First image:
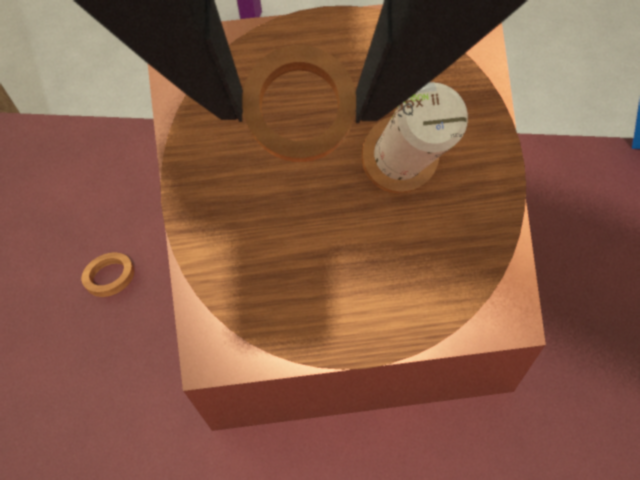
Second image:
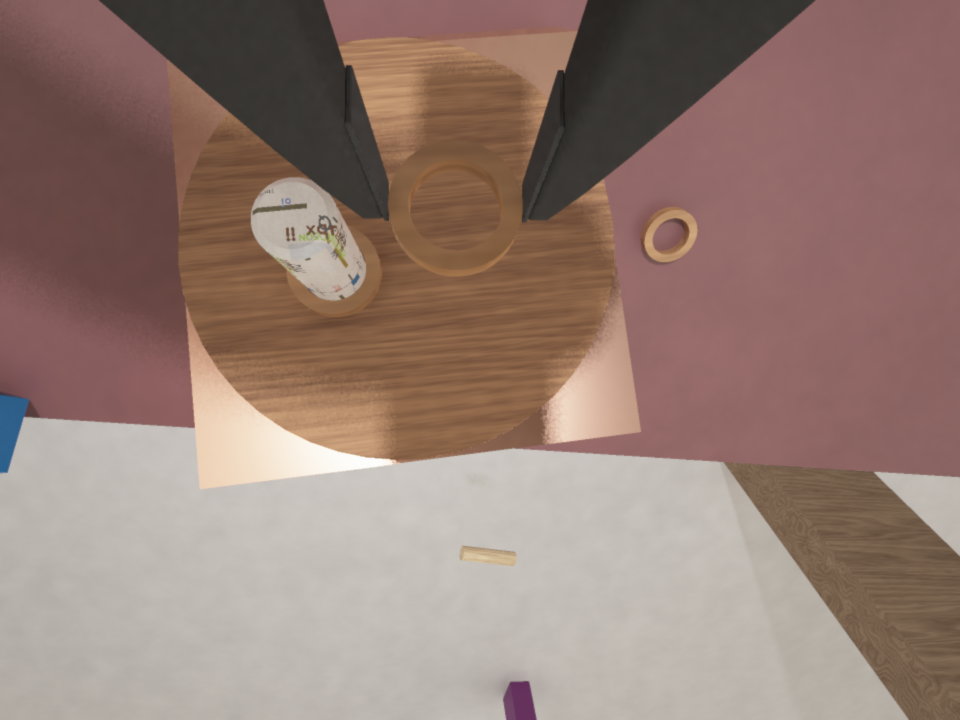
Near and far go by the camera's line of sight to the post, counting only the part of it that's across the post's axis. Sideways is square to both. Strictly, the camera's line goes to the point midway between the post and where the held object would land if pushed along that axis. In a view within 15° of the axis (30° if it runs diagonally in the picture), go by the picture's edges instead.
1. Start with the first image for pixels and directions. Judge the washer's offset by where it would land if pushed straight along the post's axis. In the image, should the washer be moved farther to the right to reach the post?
Yes

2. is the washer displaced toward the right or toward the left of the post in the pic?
toward the left

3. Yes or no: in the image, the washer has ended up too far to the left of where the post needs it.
Yes
